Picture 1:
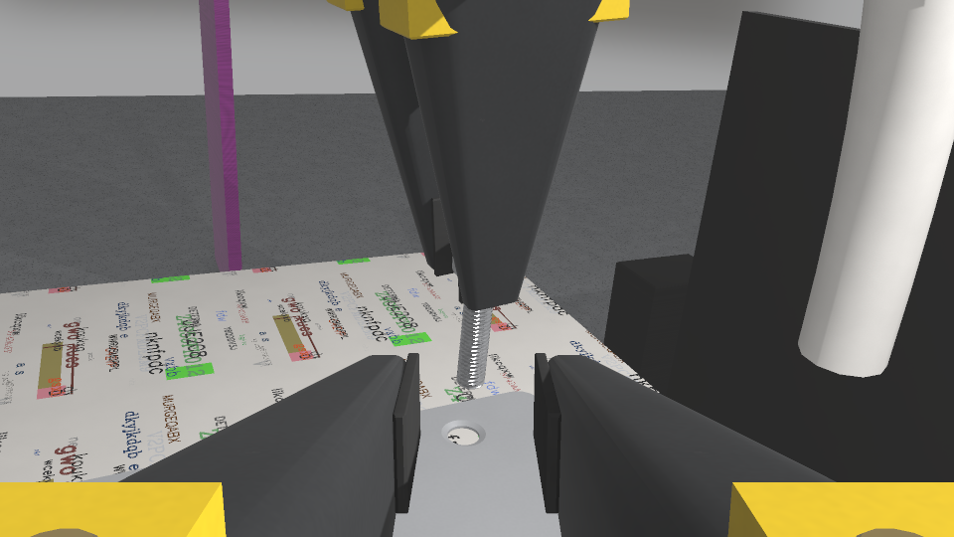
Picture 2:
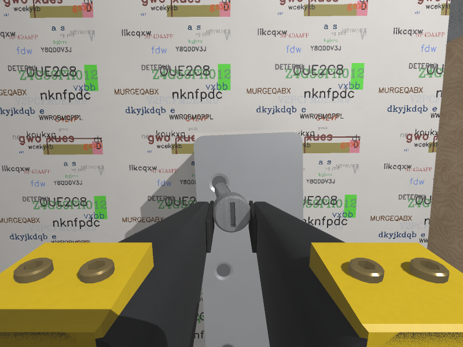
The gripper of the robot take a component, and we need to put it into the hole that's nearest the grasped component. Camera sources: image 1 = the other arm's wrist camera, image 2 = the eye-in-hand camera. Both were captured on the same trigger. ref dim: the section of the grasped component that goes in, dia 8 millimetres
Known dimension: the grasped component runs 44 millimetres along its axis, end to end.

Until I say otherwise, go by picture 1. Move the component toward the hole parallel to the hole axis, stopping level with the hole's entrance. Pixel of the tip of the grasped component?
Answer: [465, 437]
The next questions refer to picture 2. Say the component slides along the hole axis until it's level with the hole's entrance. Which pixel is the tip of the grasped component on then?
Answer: [222, 183]
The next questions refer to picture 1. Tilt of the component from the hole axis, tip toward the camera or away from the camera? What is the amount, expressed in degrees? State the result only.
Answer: away, 9 deg
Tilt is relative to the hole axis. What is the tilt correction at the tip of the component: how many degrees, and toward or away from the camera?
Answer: 9° toward the camera
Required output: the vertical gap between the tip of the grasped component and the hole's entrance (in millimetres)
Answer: 19 mm
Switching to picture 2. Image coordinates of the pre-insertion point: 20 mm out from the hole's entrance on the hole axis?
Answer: [217, 189]
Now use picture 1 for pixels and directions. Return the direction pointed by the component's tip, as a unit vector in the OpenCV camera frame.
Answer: [-0.08, 0.84, 0.53]
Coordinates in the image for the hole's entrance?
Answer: [463, 432]
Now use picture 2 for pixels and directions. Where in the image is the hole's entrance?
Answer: [219, 183]
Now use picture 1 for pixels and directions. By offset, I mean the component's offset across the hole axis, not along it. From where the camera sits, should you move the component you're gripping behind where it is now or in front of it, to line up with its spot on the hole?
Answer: Behind
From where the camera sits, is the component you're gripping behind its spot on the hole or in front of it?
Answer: In front
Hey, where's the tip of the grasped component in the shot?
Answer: [470, 380]
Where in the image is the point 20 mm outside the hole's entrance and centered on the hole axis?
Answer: [468, 373]
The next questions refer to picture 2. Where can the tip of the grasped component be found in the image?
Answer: [221, 188]
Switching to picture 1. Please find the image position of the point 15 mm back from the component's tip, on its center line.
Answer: [474, 337]
